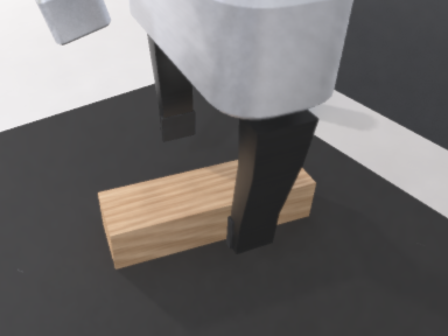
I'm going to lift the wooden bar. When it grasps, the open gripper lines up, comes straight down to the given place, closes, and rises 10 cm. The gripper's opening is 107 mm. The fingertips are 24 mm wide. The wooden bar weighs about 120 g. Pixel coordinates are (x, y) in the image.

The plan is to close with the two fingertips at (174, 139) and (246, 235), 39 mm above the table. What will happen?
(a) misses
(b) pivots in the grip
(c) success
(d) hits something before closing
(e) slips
a
